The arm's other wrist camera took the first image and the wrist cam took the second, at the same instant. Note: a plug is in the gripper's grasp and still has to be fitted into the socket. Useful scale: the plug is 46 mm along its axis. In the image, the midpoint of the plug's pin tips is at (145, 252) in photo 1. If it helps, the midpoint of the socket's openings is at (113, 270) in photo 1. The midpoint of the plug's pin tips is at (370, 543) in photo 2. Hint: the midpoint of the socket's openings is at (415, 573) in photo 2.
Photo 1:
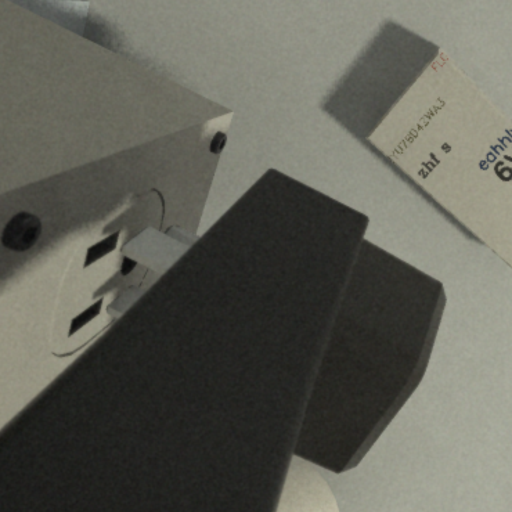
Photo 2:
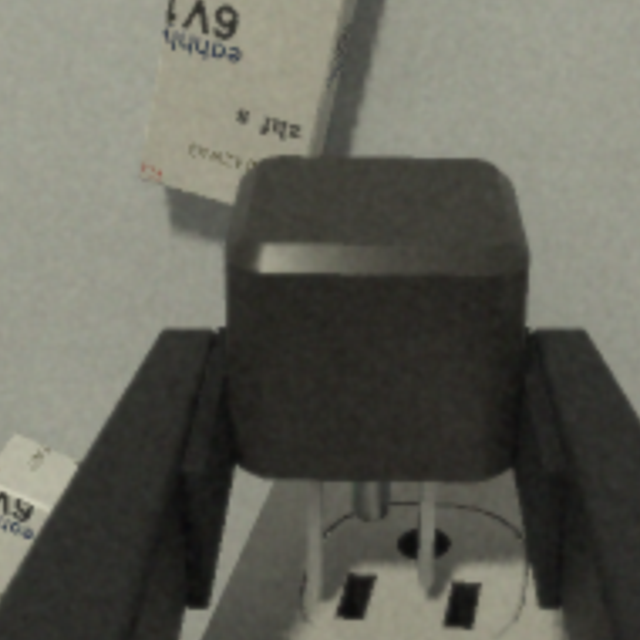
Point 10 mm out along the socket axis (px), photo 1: (177, 296)
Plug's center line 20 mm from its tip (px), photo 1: (264, 312)
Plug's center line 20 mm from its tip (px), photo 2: (373, 400)
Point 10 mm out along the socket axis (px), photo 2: (412, 501)
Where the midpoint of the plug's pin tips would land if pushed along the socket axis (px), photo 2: (372, 569)
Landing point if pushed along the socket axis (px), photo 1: (120, 242)
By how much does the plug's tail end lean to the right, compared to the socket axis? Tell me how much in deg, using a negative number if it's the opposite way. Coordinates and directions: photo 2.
4
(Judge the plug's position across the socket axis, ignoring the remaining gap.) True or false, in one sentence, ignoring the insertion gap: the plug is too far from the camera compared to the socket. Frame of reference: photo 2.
True, it is too far from the camera.
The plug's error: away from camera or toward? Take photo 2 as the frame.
Away from the camera.
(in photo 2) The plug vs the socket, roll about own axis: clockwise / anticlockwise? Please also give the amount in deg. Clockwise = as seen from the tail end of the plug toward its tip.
11 degrees anticlockwise
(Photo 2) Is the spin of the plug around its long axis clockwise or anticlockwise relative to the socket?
Anticlockwise
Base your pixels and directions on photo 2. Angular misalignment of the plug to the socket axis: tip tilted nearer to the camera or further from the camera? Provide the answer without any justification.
Further
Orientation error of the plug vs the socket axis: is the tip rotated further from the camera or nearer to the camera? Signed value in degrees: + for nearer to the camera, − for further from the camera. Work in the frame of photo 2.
-3
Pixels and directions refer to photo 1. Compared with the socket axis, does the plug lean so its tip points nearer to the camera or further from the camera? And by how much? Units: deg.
1 degree nearer
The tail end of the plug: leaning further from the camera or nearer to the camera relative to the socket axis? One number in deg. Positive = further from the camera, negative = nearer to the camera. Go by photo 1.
1
